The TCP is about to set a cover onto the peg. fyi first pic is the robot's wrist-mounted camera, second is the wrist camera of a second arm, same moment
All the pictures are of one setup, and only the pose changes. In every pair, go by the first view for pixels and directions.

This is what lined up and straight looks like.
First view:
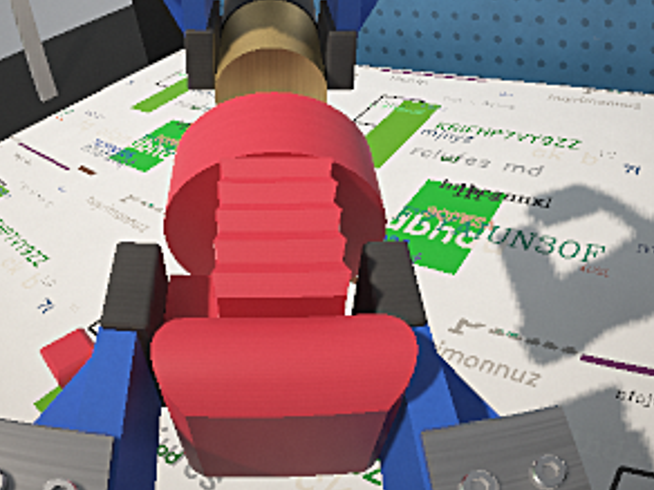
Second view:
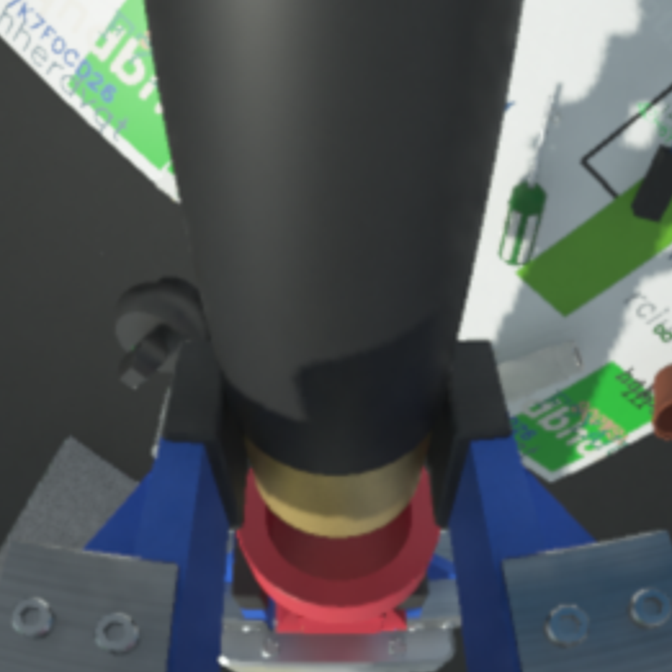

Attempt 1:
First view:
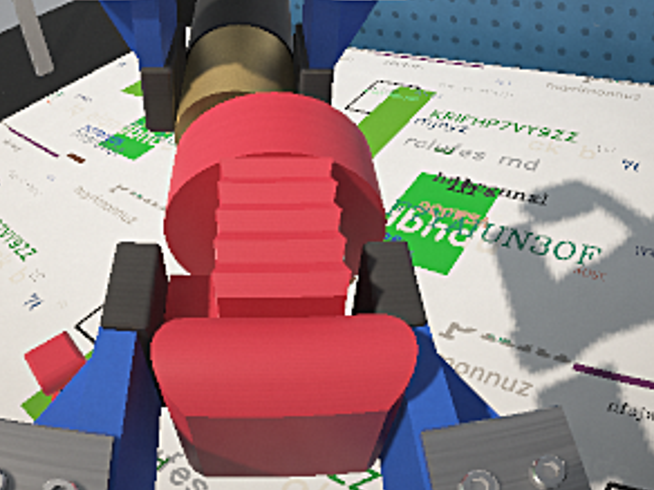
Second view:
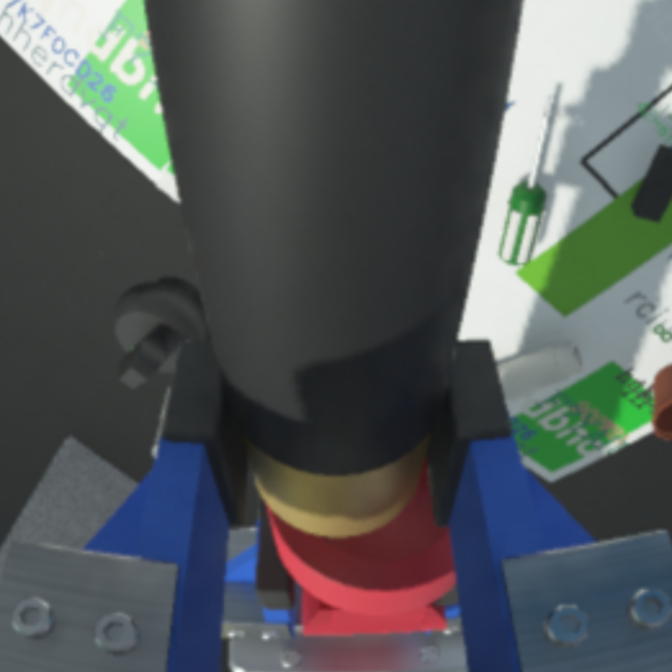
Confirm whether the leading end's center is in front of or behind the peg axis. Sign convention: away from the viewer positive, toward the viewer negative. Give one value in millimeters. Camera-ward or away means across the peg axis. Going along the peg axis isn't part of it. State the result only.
-1

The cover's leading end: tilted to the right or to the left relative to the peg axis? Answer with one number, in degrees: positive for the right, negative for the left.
0

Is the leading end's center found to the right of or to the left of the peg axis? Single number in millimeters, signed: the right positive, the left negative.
7

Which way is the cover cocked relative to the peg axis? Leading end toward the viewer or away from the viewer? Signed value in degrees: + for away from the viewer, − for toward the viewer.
3

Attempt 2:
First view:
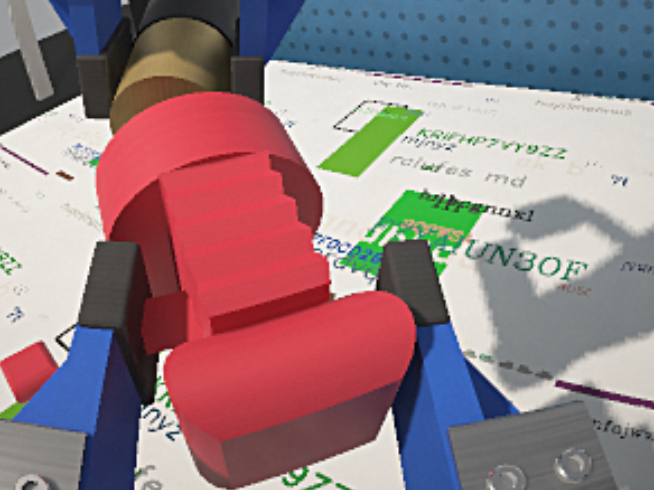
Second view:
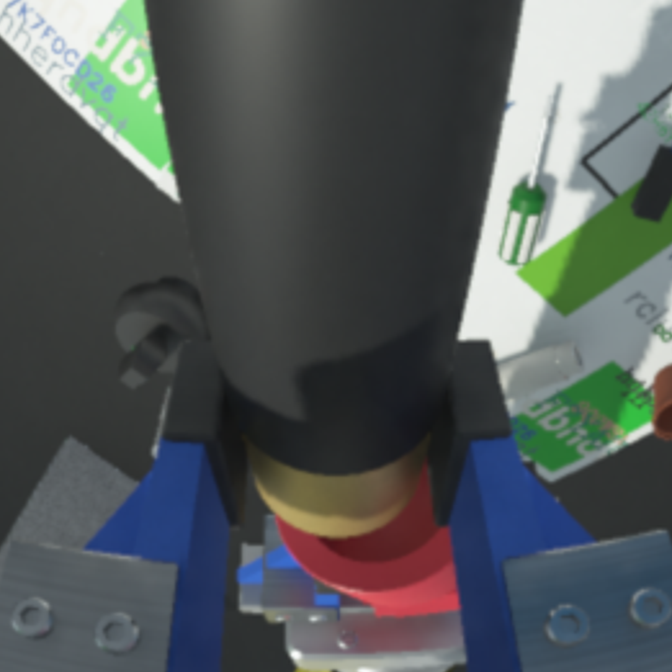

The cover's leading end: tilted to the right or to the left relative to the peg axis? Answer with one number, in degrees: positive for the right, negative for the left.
-19

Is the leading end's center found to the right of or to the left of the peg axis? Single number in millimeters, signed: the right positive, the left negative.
6

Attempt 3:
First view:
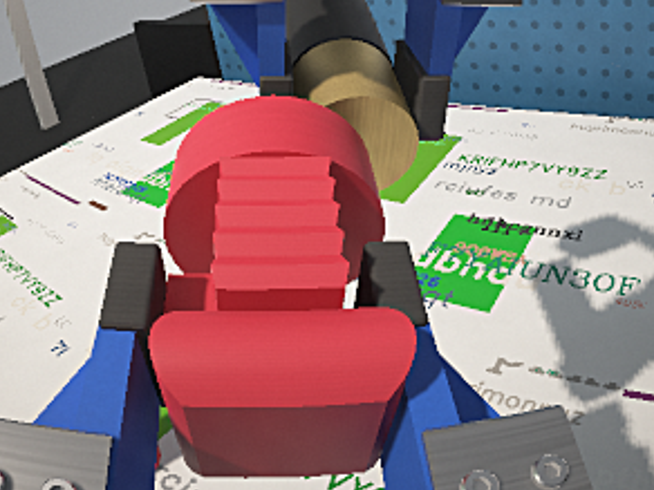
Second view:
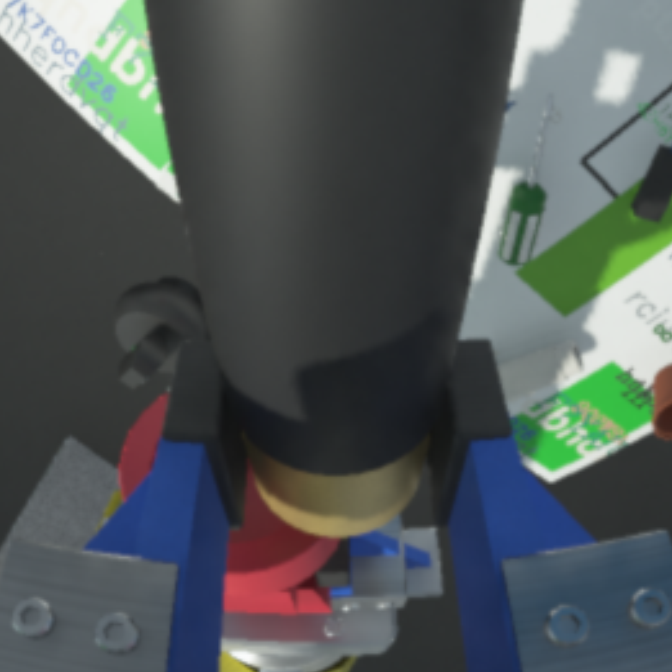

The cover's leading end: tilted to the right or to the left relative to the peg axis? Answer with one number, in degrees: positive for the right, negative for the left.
0

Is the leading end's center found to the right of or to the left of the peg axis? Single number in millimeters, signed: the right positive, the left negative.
-17

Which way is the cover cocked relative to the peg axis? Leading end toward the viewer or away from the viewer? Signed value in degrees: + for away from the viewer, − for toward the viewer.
0
